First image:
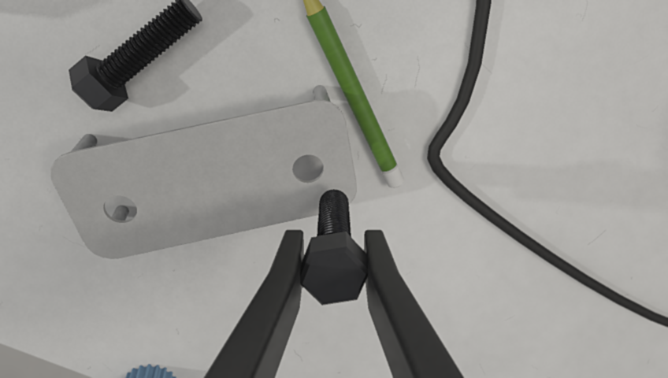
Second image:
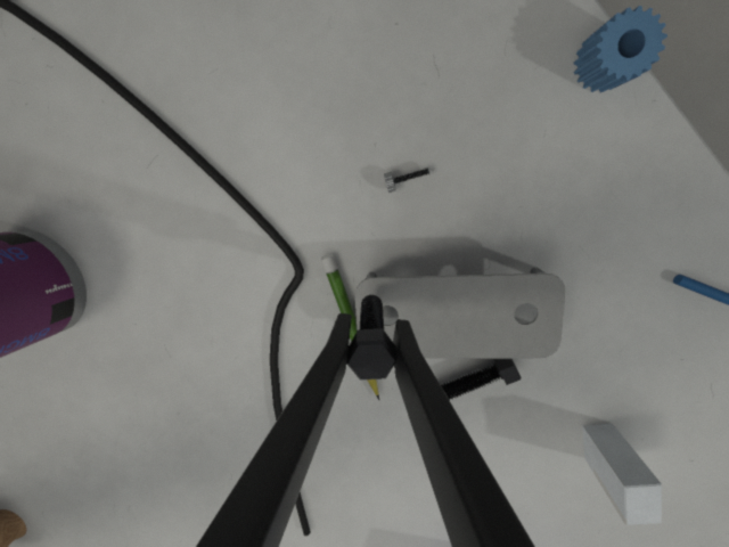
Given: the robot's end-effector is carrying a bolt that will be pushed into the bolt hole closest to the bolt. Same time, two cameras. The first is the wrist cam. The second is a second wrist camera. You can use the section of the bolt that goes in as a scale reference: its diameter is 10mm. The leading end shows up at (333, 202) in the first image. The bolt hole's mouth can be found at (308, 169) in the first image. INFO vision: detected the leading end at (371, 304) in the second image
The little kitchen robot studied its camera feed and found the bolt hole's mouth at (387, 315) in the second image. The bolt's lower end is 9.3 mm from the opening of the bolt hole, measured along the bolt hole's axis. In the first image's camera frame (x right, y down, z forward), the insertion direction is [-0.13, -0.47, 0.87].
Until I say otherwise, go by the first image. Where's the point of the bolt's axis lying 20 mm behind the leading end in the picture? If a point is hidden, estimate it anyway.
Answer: (334, 230)

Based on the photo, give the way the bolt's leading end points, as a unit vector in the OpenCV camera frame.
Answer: [0.00, -0.38, 0.92]

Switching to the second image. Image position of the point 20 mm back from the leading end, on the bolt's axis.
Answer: (371, 325)

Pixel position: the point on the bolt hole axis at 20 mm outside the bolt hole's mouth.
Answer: (384, 332)

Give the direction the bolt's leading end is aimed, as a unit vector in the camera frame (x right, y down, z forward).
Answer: [0.00, -0.38, 0.92]

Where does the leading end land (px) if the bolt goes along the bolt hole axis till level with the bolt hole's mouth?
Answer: (374, 297)

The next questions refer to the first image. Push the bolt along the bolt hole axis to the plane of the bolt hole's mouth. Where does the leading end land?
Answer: (330, 188)

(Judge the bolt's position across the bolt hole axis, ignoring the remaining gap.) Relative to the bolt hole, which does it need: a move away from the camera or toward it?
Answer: toward

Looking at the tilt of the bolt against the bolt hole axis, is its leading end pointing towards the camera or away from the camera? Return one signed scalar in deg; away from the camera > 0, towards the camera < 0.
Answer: 7.0

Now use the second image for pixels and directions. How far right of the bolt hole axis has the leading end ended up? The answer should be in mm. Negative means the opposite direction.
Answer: -8.5

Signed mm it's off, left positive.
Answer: 8.5 mm
